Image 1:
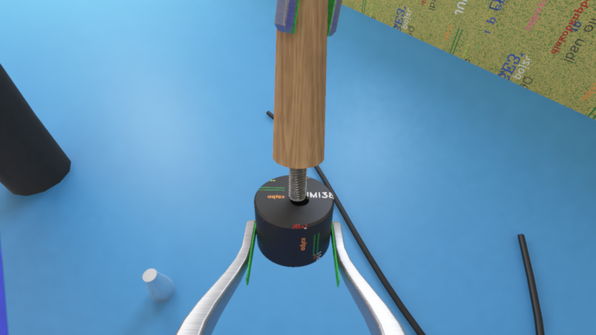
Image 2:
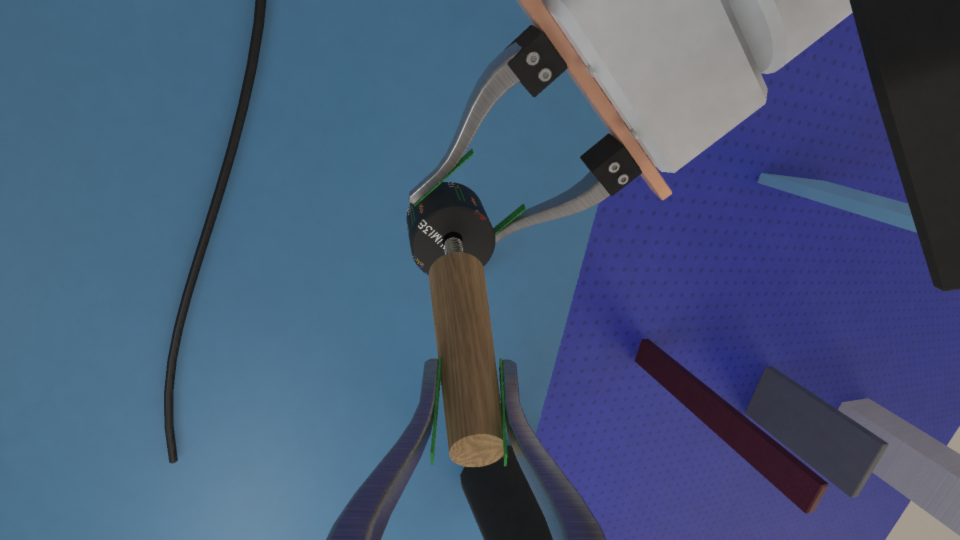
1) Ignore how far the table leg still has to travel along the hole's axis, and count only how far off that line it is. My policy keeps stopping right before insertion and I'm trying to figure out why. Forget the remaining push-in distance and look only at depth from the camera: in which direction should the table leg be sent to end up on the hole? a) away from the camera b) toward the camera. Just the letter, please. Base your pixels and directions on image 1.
b
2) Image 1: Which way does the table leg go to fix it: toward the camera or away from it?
Toward the camera, 1 mm.
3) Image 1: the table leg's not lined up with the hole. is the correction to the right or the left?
to the right
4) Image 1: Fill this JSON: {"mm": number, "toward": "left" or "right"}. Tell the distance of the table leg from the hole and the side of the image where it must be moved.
{"mm": 1, "toward": "right"}
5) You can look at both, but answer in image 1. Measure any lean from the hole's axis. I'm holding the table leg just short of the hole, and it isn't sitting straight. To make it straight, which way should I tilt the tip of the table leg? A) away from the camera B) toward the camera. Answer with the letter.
A
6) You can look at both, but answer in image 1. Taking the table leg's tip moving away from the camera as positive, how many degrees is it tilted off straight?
-6°
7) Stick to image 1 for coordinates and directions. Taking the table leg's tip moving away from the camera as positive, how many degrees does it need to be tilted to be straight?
6°
